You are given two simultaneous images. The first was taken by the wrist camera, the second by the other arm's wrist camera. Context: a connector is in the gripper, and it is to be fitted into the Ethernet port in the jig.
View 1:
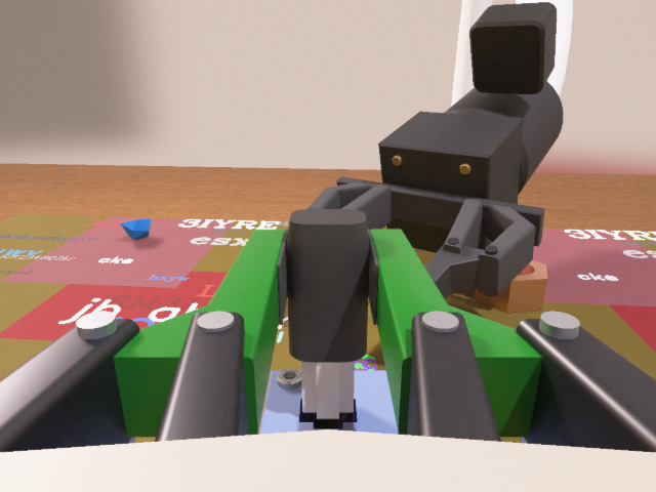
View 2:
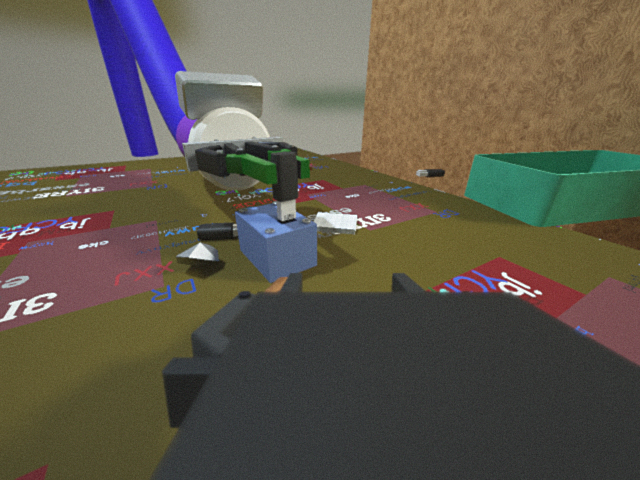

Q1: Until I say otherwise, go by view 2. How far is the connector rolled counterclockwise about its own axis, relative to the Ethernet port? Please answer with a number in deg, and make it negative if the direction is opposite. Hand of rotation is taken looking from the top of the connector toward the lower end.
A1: 0
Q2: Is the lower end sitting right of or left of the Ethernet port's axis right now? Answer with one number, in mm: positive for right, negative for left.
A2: -0.1
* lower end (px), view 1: [327, 403]
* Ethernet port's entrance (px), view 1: [328, 410]
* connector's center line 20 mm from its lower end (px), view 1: [327, 328]
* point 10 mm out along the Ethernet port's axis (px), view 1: [328, 374]
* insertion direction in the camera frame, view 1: [0.00, 0.94, 0.35]
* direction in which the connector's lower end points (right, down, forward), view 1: [0.00, 0.94, 0.34]
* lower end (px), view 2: [286, 218]
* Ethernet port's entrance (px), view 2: [287, 220]
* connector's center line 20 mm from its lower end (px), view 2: [285, 191]
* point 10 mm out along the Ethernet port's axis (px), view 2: [286, 207]
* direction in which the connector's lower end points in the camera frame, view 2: [-0.01, 0.89, 0.46]
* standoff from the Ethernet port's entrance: 2.0 mm
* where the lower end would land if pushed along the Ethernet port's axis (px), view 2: [286, 220]
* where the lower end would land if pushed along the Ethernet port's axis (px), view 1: [327, 410]
